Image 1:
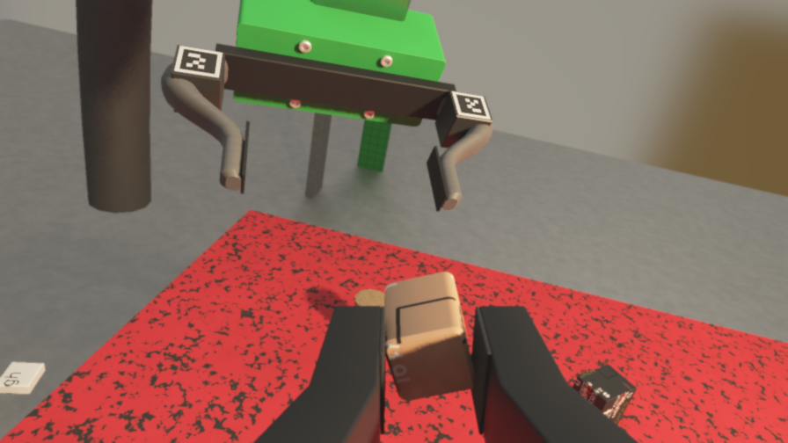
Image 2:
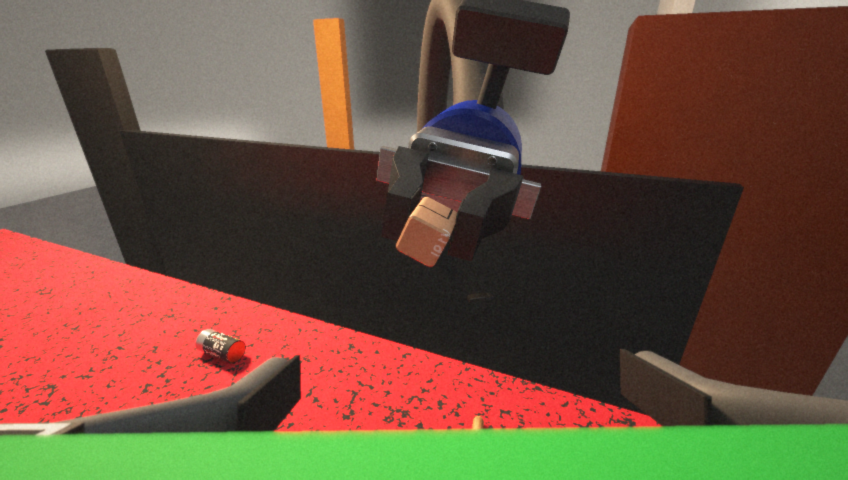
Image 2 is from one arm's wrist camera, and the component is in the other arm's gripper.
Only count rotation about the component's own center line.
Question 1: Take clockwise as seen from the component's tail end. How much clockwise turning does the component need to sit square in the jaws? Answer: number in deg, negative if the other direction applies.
14
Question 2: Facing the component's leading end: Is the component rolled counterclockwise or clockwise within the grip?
Clockwise
